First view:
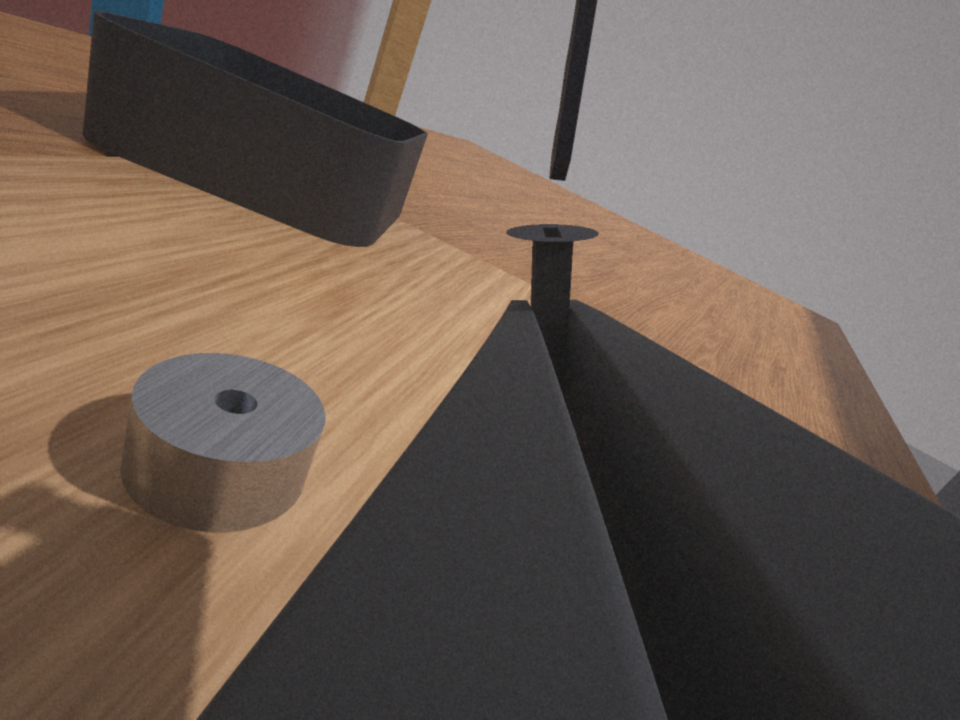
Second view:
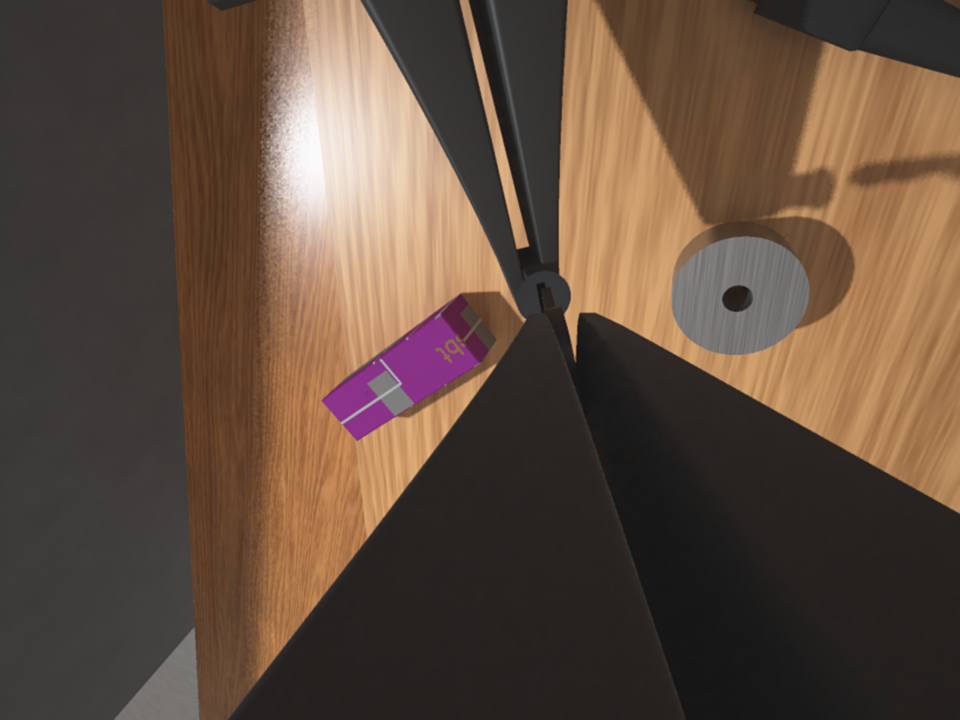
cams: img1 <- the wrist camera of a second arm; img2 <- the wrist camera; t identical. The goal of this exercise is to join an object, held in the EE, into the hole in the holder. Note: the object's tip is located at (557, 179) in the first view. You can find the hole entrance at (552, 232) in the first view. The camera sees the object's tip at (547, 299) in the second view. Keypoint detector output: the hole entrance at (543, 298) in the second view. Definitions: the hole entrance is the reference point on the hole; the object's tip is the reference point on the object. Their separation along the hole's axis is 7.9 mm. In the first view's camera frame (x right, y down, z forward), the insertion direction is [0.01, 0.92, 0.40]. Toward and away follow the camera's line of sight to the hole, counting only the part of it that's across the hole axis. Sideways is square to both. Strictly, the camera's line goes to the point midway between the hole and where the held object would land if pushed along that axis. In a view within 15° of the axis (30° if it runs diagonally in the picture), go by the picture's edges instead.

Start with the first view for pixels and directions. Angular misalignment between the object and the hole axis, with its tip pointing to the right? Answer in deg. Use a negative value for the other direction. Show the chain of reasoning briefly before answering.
Tip at (557, 179)
20 mm back along its center line: (583, 15)
If it were straight, that would be at (564, 14)
The difference has a component of 18.6 px to the right
At about 8.0 px/mm, that's 18.6 / 8.0 = 2.3 mm
Its tail end leans asin(2.3 / 20) = 7° that way, so its tip points to the left
Answer: -7

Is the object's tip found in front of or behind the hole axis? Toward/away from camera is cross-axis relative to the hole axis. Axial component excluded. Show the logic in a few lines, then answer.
The first view: tip at (557, 179), hole at (552, 232)
The second view: tip at (547, 299), hole at (543, 298)
Let g be the gap along the axis, d the offset away from the first view's camera, and s the offset to the right in the first view
s ≈ 0.4 mm
In the first view it looks 7.3 mm out along the axis: 0.98 g + 0.19 d = 7.3
In the second view it looks 0.7 mm out along the axis: 0.36 g + 0.85 d - 0.38 s = 0.7
Solving: g = 7.9 mm, d = -2.3 mm
Answer: in front

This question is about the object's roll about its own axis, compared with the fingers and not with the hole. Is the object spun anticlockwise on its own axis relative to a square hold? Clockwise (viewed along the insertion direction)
yes
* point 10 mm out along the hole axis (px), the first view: (555, 162)
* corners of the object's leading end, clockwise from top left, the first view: (549, 177), (563, 179), (565, 181), (550, 179)
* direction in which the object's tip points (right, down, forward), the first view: [-0.11, 0.91, 0.40]
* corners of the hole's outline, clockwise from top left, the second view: (536, 284), (545, 281), (551, 312), (541, 314)
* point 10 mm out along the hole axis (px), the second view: (551, 311)
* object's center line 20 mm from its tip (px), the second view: (554, 332)
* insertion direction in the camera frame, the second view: [-0.08, -0.41, 0.91]
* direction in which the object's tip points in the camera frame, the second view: [0.03, -0.43, 0.90]
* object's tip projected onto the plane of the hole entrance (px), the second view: (541, 289)
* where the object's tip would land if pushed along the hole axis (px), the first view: (554, 235)
